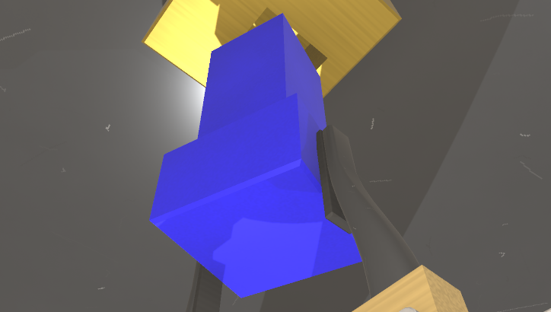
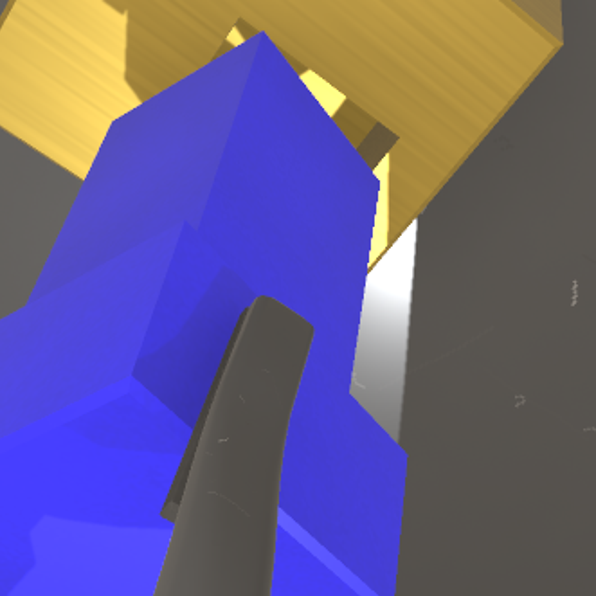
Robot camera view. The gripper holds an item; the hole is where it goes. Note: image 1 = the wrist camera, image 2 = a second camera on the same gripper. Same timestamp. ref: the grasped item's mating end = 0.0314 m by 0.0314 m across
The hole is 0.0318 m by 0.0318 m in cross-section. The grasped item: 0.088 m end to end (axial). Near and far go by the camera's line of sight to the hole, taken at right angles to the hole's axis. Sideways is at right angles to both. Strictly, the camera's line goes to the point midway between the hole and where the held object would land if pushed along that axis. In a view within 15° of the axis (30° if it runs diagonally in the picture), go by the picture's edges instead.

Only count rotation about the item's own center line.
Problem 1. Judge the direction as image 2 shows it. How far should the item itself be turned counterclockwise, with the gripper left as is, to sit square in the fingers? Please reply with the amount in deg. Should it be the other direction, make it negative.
+20
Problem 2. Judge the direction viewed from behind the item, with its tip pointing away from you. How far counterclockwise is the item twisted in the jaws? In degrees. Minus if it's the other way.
-20
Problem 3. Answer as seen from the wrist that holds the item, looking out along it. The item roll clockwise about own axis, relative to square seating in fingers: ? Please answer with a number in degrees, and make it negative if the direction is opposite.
+20
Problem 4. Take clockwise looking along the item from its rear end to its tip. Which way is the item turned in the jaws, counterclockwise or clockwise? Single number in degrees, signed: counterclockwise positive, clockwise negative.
-20
